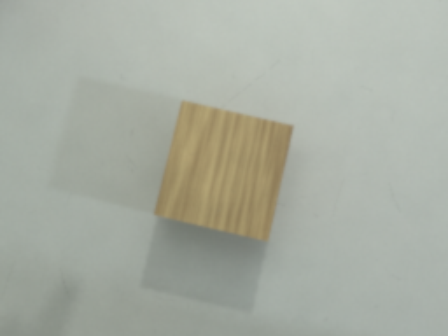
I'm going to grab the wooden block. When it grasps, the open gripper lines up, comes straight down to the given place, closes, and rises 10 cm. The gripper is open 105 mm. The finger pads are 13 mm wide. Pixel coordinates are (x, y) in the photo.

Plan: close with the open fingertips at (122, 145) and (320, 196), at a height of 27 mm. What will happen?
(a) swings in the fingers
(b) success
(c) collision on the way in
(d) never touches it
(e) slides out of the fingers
b
